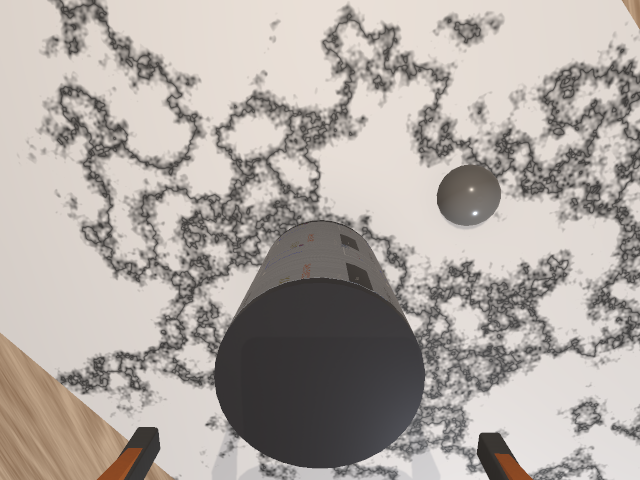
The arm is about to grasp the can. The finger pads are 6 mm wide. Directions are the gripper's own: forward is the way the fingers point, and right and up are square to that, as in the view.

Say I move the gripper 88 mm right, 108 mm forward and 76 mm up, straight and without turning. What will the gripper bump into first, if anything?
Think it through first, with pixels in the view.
Path of the gripper's tip: (318, 440) to (483, 173)
Height above the table: 128 mm to 20 mm
After 27 mm, a finger hits the can at (219, 358).
Answer: The can

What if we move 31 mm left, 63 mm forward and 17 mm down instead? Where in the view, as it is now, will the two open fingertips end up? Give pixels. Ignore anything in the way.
(155, 367) and (357, 370)

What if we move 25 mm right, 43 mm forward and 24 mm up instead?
(262, 310) and (503, 314)
